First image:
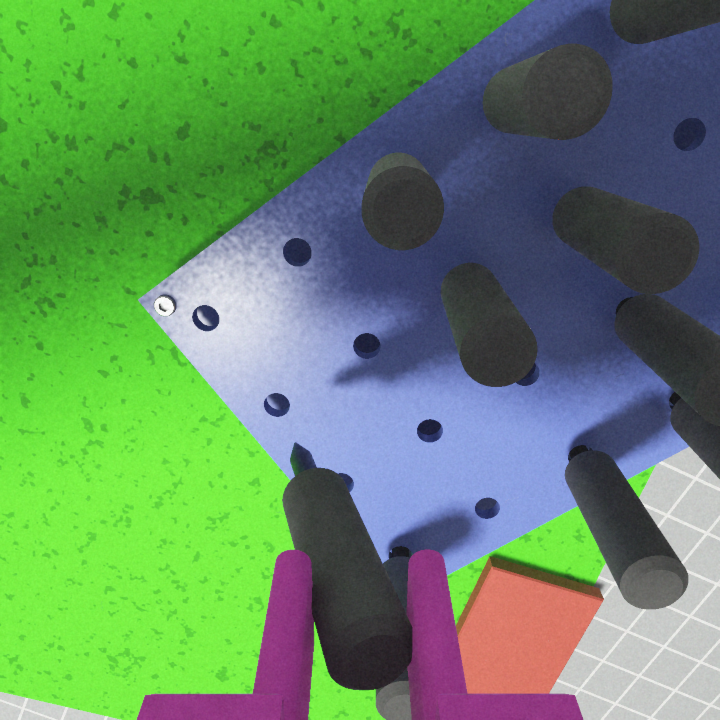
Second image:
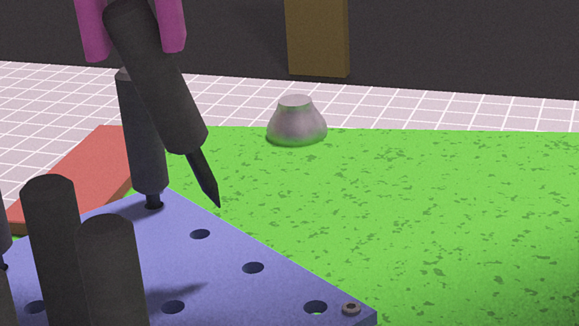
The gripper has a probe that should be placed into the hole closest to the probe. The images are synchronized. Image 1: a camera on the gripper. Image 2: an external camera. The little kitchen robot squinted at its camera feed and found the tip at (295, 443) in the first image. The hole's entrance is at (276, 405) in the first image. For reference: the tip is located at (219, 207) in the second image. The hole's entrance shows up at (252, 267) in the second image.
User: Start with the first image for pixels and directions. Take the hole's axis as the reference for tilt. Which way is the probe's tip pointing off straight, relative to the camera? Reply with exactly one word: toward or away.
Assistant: away
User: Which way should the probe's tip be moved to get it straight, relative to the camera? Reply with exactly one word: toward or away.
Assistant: toward
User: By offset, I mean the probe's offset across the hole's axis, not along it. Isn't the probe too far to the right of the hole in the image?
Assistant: Yes
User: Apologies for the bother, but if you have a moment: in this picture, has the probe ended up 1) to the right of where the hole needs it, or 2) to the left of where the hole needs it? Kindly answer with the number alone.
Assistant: 1
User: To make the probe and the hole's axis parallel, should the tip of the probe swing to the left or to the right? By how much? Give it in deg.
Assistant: 16 deg right
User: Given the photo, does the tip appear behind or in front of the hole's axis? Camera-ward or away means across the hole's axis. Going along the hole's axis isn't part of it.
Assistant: in front
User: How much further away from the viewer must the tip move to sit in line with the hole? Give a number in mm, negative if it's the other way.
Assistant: 3
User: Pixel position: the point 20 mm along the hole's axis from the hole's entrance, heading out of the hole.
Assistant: (264, 437)
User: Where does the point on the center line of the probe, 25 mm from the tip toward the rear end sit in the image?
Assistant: (314, 495)
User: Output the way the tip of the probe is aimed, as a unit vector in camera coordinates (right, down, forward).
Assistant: [-0.26, -0.33, 0.91]
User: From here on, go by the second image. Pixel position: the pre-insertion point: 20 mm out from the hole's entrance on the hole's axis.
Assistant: (247, 215)
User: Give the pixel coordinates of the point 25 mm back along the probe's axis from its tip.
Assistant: (188, 142)
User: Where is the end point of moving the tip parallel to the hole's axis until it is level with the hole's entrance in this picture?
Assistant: (227, 271)
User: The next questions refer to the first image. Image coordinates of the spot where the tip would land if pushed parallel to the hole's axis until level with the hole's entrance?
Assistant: (306, 403)
